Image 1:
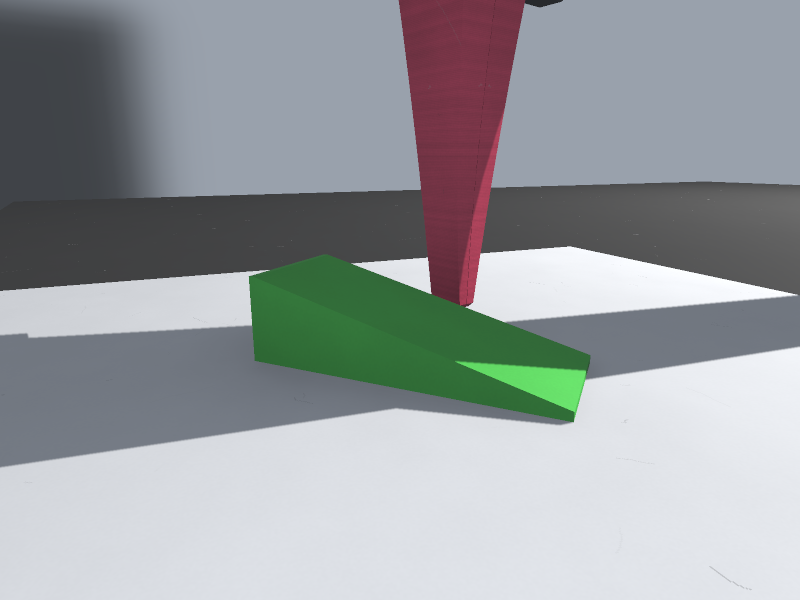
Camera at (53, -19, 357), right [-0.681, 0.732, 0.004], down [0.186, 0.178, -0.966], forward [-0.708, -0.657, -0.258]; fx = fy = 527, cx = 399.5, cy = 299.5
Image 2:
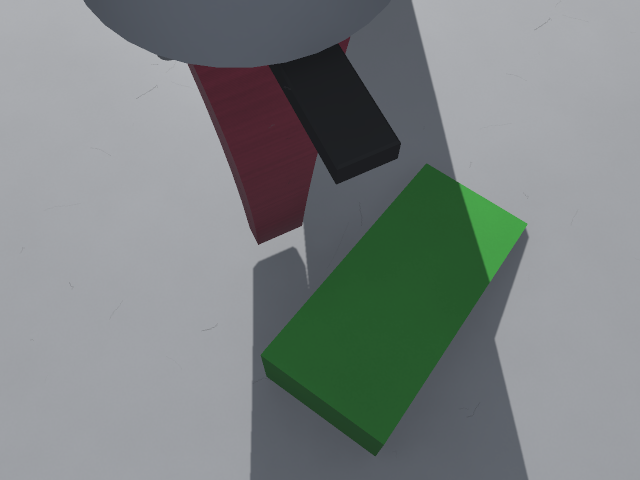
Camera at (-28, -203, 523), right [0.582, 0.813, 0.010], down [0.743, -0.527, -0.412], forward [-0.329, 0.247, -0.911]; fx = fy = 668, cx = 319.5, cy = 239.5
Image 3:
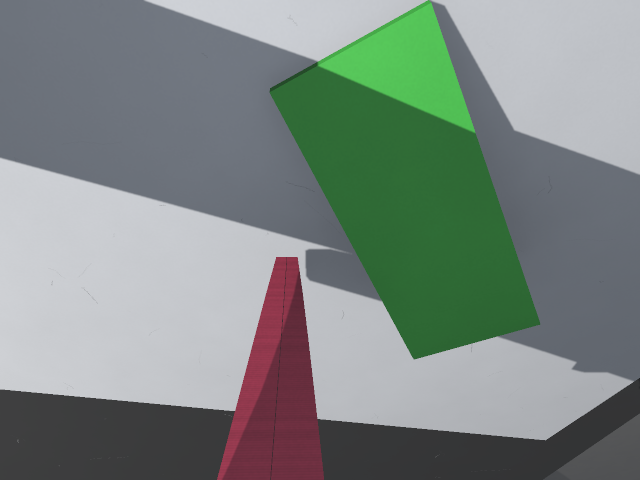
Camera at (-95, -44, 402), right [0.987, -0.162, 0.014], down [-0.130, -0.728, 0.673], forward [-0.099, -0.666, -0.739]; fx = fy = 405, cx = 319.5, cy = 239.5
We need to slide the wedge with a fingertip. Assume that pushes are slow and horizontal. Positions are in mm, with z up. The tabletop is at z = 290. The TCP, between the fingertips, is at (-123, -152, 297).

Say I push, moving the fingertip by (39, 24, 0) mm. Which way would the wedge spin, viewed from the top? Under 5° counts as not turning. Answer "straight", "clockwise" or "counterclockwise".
clockwise
